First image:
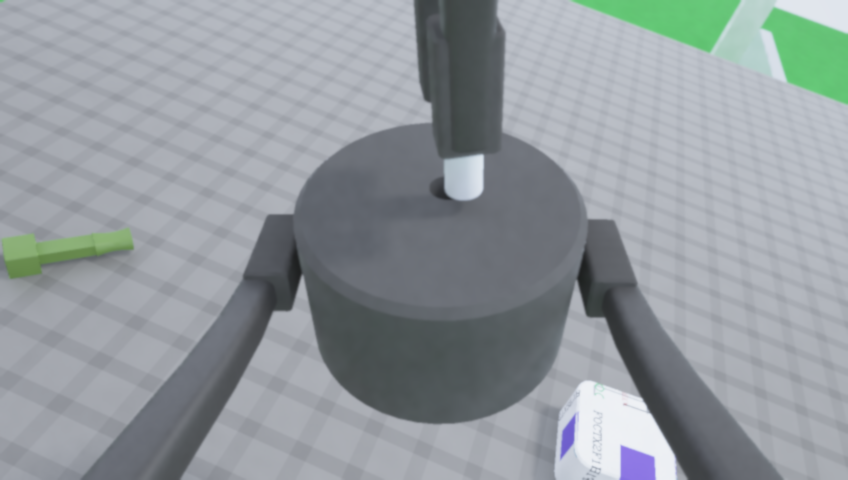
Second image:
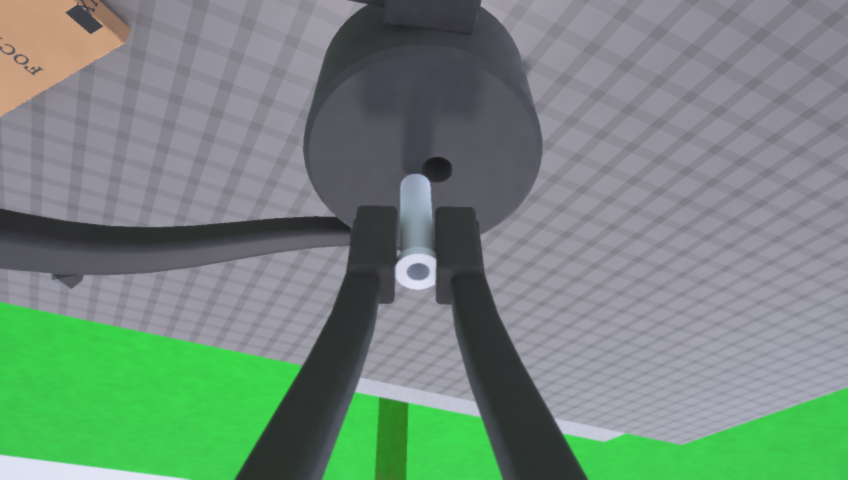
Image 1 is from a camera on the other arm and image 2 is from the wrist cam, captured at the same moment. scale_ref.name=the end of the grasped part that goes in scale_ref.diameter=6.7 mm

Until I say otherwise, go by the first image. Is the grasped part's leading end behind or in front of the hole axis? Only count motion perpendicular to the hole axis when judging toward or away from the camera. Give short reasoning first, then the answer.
The first image: tip at [463, 188], hole at [447, 187]
The second image: tip at [415, 186], hole at [437, 169]
Let g be the gap along the axis, d the offset away from the first image's camera, and s the offset to the right in the first image
s ≈ 3.0 mm
In the first image it looks 0.0 mm out along the axis: 0.77 g + 0.63 d - 0.01 s = 0.0
In the second image it looks -5.1 mm across the axis (right is positive): 0.97 d - 0.26 s = -5.1
Solving: g = 3.7 mm, d = -4.5 mm
Final answer: in front
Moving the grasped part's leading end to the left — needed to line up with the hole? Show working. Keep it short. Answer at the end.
Tip at [463, 188], hole at [447, 187]
Gap along the axis ≈ 3.7 mm
Pushed straight in, it lands at [462, 203]
Its miss has a component of 16.0 px to the right
Scale that way ≈ 5.34 px/mm
Offset = 16.0 / 5.34 = 3.0 mm
Final answer: yes
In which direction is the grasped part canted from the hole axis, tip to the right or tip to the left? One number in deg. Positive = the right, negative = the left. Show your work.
Tip at [463, 188]
10 mm back along its center line: [463, 141]
If it were straight, that would be at [465, 142]
The difference has a component of 2.5 px to the left
At about 5.9 px/mm, that's 2.5 / 5.9 = 0.4 mm
Its back end leans asin(0.4 / 10) = 2° that way, so its tip points to the right
Final answer: +2
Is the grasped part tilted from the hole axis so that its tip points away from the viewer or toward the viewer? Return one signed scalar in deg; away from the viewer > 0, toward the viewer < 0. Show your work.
Tip at [463, 188]
10 mm back along its center line: [463, 141]
If it were straight, that would be at [465, 142]
The difference has a component of 0.6 px away from the viewer
At about 3.43 px/mm, that's 0.6 / 3.43 = 0.2 mm
Its back end leans asin(0.2 / 10) = 1° that way, so its tip points toward the viewer
Final answer: -1
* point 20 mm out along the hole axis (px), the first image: [449, 95]
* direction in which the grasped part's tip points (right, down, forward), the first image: [0.05, 0.73, 0.68]
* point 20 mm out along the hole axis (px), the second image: [439, 225]
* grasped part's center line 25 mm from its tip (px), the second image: [417, 257]
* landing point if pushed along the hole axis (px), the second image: [415, 176]
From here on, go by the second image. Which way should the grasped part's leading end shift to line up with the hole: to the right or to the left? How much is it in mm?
right, 5.0 mm
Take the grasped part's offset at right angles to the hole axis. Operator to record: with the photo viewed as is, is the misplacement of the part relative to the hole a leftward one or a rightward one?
Leftward
